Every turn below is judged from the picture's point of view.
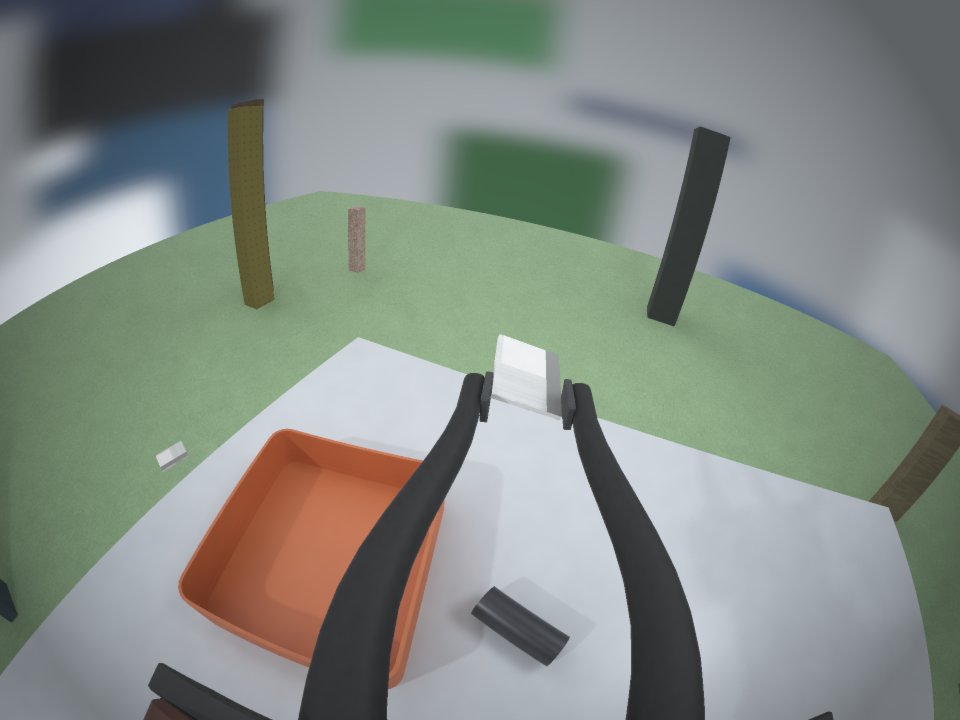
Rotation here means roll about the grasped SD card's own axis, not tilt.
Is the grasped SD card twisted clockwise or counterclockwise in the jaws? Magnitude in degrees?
Clockwise, 17°
